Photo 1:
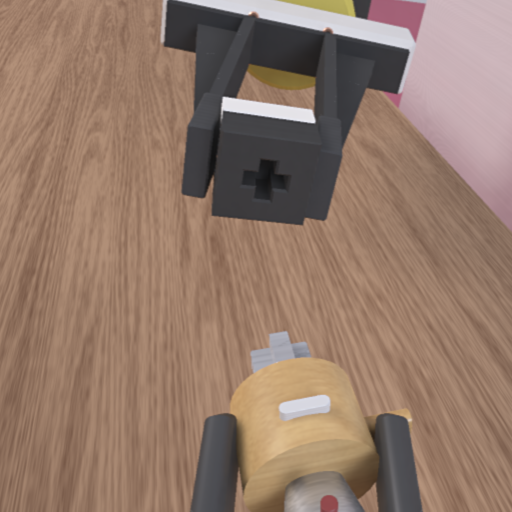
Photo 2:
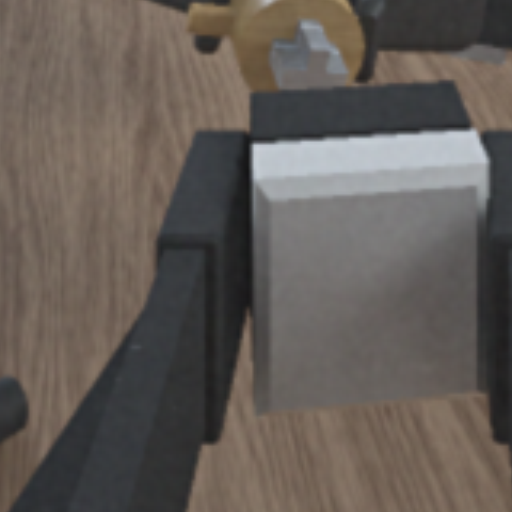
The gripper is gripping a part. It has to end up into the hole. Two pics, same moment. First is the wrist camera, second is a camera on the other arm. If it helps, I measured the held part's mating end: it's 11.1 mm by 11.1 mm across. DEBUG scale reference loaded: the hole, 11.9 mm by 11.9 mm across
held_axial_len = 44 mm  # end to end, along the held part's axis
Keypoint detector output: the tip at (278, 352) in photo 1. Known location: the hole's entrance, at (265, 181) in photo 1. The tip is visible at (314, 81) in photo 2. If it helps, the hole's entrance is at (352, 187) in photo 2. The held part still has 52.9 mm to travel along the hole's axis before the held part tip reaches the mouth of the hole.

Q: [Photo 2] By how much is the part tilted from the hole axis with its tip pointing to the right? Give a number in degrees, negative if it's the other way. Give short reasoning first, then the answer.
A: Tip at (314, 81)
30 mm back along its center line: (284, 9)
If it were straight, that would be at (303, 14)
The difference has a component of 17.6 px to the left
At about 5.47 px/mm, that's 17.6 / 5.47 = 3.2 mm
Its rear end leans asin(3.2 / 30) = 6° that way, so its tip points to the right
So: 6

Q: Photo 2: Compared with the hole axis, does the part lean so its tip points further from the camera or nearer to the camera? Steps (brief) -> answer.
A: Tip at (314, 81)
30 mm back along its center line: (284, 9)
If it were straight, that would be at (303, 14)
The difference has a component of 9.4 px nearer to the camera
At about 5.35 px/mm, that's 9.4 / 5.35 = 1.8 mm
Its rear end leans asin(1.8 / 30) = 3° that way, so its tip points further from the camera
So: further

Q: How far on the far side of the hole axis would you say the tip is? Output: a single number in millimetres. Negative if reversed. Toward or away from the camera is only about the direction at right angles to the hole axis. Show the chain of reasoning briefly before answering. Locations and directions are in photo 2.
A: Photo 2: tip at (314, 81), hole at (352, 187)
Photo 1: tip at (278, 352), hole at (265, 181)
Let g be the gap along the axis, d the offset away from photo 2's camera, and s the offset to the right in photo 2
s ≈ -2.7 mm
In photo 2 it looks 16.6 mm out along the axis: 0.45 g - 0.89 d - 0.01 s = 16.6
In photo 1 it looks 33.5 mm out along the axis: 0.49 g + 0.79 d - 0.36 s = 33.5
Solving: g = 53.1 mm, d = 8.2 mm
So: 8.2

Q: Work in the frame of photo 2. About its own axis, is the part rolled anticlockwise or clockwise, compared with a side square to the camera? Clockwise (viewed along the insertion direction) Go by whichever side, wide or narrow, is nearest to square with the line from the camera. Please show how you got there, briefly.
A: Across its tip, its midline runs from (283, 78) to (345, 84)
Square to the camera, that would run from (284, 96) to (343, 66)
So it's rolled about 33° anticlockwise
So: anticlockwise

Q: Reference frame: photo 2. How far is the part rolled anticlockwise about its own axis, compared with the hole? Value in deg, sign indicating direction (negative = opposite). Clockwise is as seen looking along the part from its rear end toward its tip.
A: 11
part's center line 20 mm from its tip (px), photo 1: (301, 436)
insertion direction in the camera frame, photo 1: [-0.11, -0.55, 0.83]
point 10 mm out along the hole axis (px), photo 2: (345, 149)
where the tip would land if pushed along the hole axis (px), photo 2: (343, 256)
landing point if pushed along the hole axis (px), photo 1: (264, 209)
